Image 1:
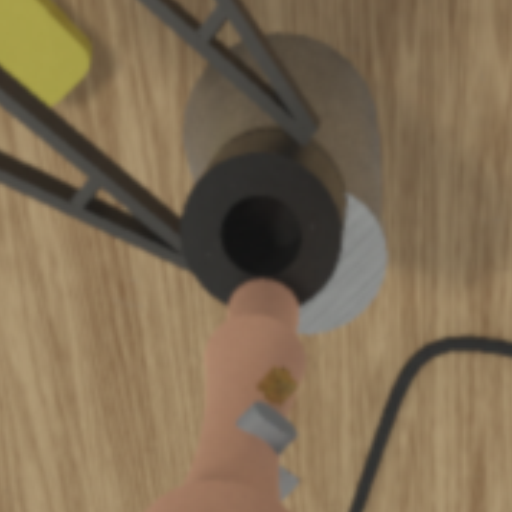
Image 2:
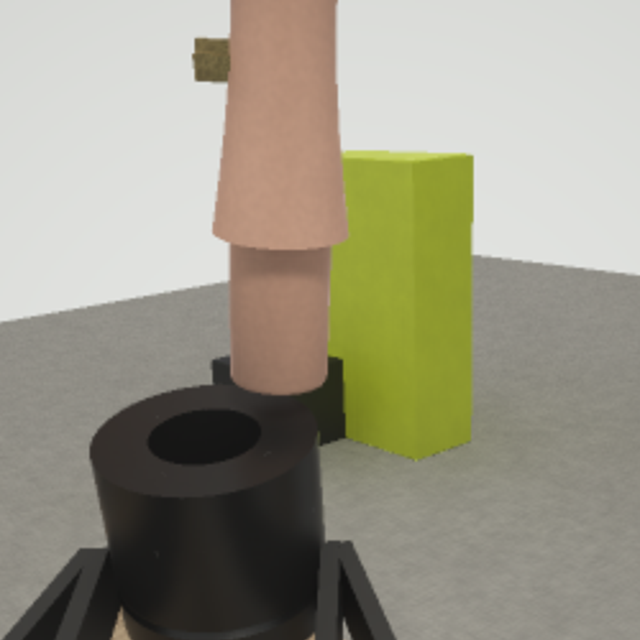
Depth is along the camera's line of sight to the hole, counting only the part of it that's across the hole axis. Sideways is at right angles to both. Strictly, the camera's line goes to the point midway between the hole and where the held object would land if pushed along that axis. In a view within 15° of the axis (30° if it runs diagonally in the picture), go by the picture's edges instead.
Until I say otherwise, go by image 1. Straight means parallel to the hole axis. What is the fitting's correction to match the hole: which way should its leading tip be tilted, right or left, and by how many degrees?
Right, 3.1 degrees

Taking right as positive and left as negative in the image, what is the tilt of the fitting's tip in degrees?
-3.1°

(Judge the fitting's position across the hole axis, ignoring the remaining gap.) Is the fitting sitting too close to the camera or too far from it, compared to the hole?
Too far

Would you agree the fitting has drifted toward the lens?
No

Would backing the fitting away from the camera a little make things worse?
Yes

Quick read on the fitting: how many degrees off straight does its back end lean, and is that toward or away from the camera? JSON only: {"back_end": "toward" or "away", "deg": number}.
{"back_end": "away", "deg": 6.5}

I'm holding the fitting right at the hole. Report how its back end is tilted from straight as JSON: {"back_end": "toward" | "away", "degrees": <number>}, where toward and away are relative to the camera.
{"back_end": "away", "degrees": 6.5}

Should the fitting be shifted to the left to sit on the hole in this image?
Yes

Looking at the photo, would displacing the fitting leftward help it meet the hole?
Yes

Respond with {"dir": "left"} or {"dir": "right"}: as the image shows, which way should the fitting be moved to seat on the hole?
{"dir": "left"}
